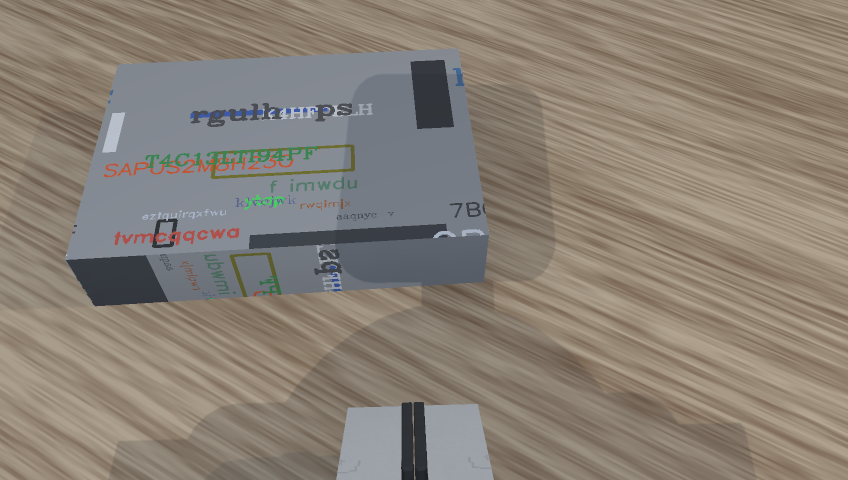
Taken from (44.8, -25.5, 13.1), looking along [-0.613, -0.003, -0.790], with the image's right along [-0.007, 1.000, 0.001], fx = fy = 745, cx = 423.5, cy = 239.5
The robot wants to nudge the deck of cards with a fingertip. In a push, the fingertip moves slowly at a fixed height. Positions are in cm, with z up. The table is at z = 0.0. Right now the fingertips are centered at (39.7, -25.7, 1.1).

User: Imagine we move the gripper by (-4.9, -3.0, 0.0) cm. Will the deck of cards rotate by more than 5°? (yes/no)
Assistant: yes

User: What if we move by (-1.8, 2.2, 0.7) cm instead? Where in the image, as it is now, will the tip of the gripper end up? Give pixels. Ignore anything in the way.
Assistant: (536, 321)
